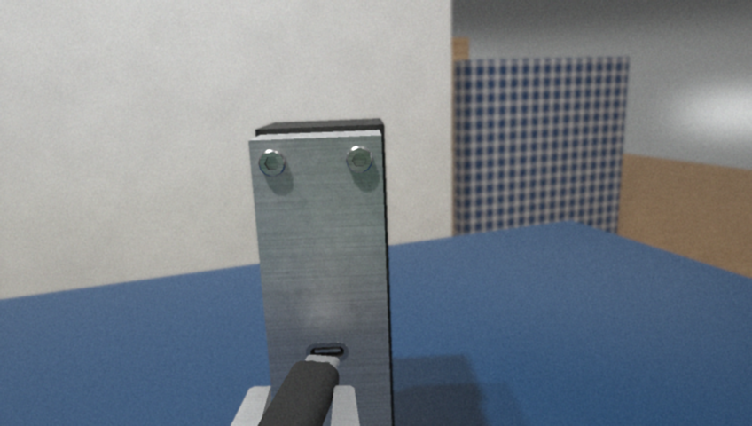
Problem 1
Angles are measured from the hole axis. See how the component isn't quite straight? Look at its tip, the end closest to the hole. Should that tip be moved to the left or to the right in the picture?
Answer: Left
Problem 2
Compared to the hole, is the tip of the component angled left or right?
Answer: Right.
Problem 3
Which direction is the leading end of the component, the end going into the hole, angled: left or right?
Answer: right
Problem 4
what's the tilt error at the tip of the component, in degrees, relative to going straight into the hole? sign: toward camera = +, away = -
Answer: +2°
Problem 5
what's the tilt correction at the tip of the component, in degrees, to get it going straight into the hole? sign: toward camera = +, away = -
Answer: -2°
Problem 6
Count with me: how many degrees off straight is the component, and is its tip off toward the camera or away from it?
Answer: 2 degrees, toward the camera.
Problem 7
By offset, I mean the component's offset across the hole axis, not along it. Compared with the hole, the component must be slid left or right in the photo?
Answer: Right
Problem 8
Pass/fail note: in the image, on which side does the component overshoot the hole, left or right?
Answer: Left
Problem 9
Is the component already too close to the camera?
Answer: Yes
